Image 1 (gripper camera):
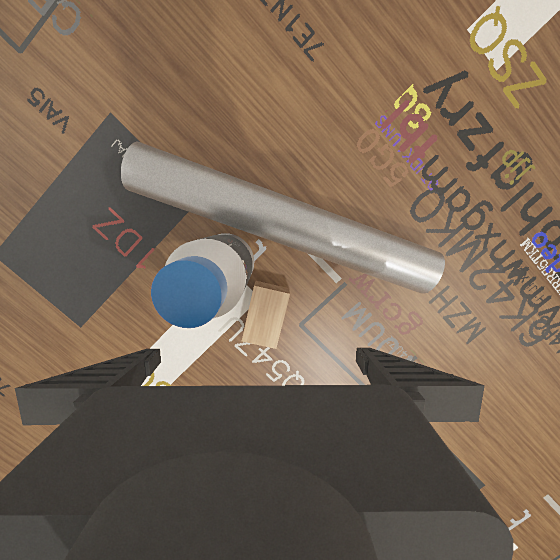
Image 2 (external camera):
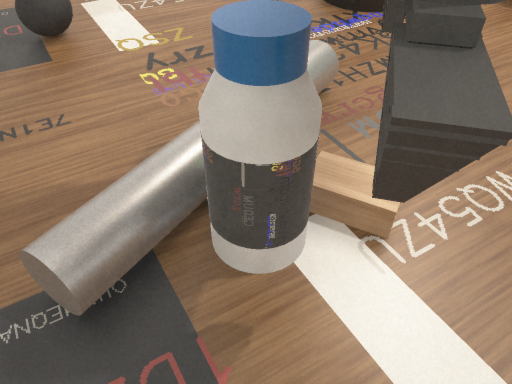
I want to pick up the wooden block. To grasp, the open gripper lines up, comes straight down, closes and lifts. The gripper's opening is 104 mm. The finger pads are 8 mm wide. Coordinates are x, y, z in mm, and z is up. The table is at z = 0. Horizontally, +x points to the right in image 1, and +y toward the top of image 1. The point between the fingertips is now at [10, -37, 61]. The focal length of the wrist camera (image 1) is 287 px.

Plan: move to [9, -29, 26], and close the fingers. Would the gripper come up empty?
Yes

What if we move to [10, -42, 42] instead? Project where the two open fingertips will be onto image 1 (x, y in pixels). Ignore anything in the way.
[174, 347] and [347, 346]

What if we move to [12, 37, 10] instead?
[184, 214] and [342, 214]

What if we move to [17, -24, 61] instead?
[170, 330] and [369, 329]
